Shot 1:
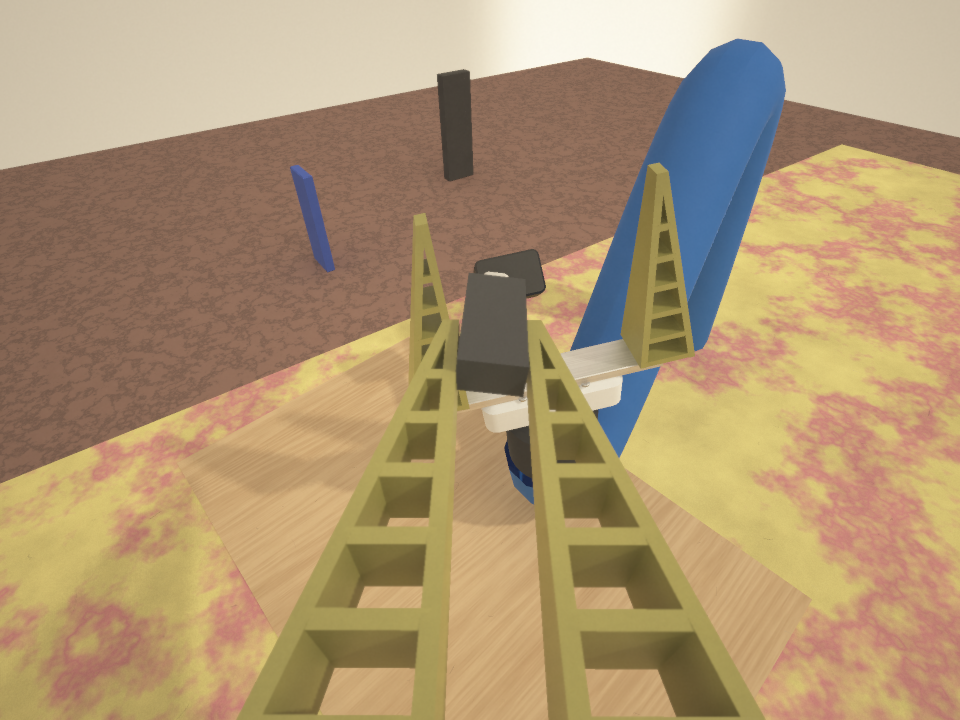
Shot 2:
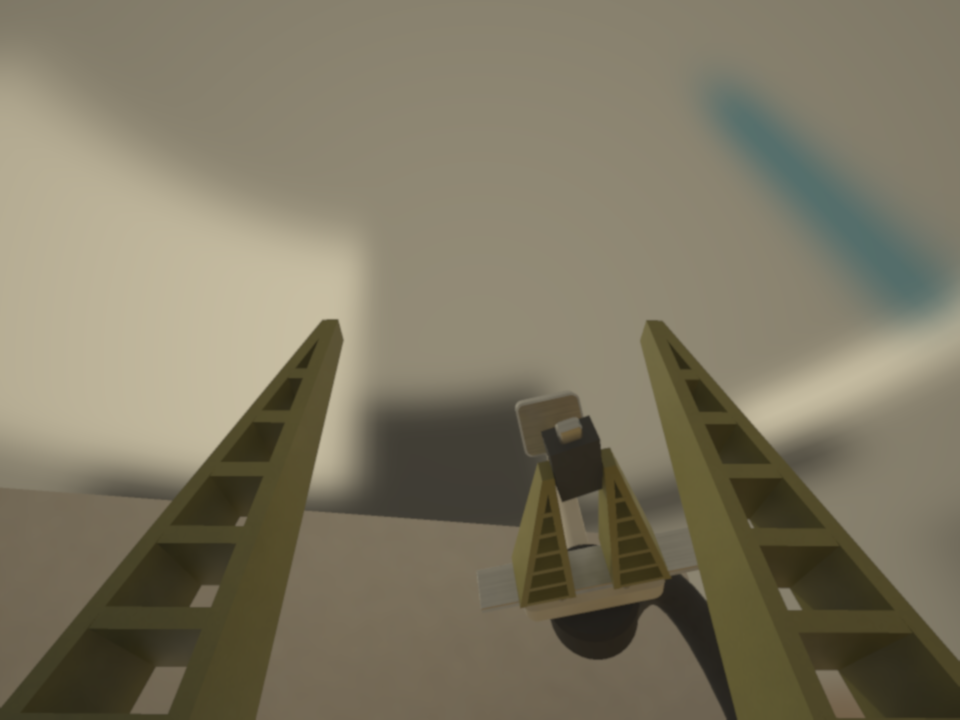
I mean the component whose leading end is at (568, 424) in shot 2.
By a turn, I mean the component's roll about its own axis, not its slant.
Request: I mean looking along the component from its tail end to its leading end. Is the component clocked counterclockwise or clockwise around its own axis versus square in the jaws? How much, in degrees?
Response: 5.8 degrees clockwise
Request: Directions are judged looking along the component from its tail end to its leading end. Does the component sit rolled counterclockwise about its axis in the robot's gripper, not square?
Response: no
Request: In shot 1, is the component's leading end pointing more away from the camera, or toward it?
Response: away
